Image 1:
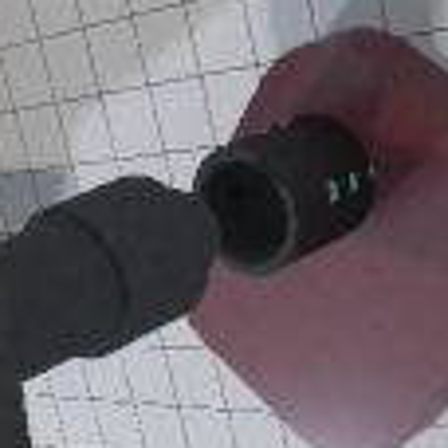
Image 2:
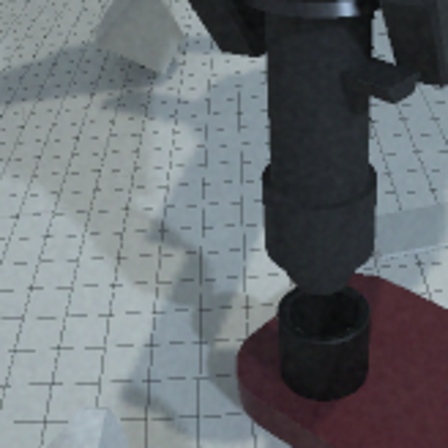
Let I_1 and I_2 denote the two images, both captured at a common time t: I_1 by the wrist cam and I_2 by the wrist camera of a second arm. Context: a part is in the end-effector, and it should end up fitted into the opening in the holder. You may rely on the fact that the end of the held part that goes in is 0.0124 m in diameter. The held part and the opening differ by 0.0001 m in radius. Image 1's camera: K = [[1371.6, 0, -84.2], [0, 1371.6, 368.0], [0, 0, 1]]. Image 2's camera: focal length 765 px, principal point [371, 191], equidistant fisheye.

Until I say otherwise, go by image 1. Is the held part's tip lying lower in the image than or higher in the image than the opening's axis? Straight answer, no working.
Higher
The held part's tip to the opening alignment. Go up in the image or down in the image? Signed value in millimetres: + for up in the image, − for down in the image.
-1
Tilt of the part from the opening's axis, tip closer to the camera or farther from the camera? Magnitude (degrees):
0.0 deg
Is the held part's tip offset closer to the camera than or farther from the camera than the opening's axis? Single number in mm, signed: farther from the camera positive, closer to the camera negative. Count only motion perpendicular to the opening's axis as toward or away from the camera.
1
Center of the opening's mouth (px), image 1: [242, 212]
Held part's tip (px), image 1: [189, 229]
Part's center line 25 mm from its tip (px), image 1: [40, 298]
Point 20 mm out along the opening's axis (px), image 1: [131, 264]
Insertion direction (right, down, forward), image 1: [0.77, -0.36, 0.53]
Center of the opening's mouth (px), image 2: [323, 309]
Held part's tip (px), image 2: [320, 276]
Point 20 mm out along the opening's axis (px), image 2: [322, 218]
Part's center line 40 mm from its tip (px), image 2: [319, 59]
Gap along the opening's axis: 9 mm
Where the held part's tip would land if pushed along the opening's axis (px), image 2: [320, 313]
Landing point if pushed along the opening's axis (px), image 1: [235, 208]
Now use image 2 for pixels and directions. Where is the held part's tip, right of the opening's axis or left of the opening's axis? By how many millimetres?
Left, 1 mm
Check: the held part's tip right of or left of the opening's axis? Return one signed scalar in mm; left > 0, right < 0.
1
